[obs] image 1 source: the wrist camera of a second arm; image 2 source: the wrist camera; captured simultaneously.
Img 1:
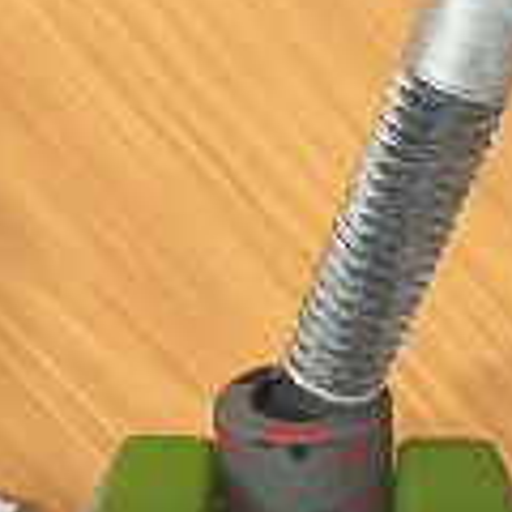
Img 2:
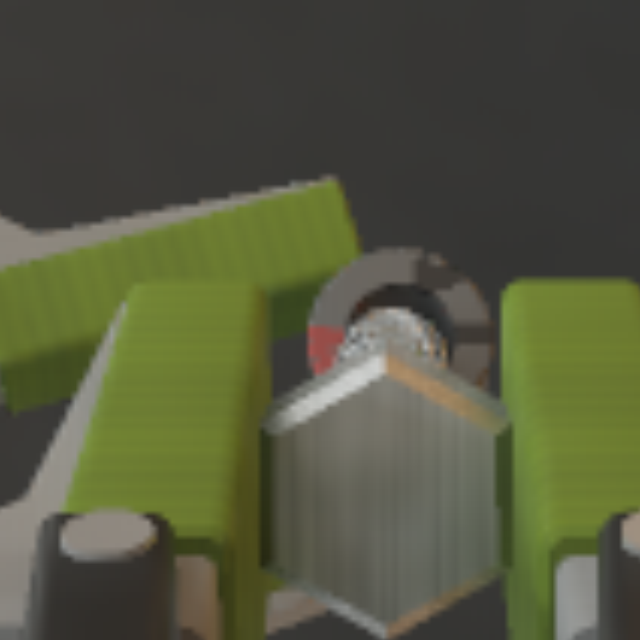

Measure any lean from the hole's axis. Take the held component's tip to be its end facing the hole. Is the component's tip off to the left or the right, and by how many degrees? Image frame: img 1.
The left, 21°
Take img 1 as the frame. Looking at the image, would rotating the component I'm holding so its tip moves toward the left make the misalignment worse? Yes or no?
Yes
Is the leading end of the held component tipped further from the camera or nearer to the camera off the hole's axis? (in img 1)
further
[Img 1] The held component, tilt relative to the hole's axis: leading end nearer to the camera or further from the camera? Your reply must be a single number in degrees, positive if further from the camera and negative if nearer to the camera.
8
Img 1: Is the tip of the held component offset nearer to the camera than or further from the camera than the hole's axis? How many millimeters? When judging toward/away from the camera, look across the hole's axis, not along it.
nearer, 2 mm
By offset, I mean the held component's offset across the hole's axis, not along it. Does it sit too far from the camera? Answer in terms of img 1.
No.
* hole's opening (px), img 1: (302, 397)
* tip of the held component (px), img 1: (330, 374)
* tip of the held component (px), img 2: (391, 361)
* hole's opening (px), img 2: (400, 336)
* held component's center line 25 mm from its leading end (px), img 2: (389, 406)
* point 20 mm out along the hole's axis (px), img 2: (401, 276)
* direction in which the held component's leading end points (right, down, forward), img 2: [0.03, -0.04, 1.00]
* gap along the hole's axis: 3 mm
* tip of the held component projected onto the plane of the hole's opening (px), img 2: (391, 369)
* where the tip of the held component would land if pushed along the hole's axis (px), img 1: (331, 404)
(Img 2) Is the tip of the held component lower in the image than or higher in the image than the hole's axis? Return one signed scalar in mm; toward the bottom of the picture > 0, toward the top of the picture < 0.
3
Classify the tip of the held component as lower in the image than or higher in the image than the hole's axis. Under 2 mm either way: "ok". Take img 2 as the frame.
lower
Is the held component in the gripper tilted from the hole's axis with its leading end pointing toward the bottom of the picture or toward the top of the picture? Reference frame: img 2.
up
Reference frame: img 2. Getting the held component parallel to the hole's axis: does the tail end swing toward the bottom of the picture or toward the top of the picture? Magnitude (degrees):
up, 22 degrees
